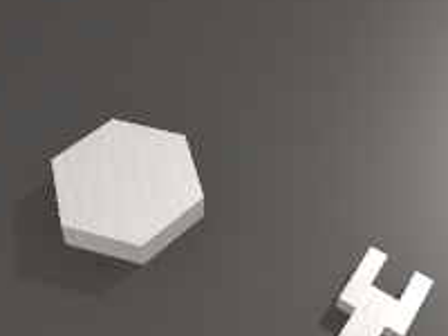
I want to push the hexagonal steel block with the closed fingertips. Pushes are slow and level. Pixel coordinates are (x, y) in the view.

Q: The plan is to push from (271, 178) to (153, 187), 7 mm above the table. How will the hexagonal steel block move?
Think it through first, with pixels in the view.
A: In the view, it goes mostly left.
The center of mass is at (127, 187).
The push's line passes through the center of mass.
Pushing left, through the center of mass, slides it with almost no turn.
Answer: It slides along with almost no turn.
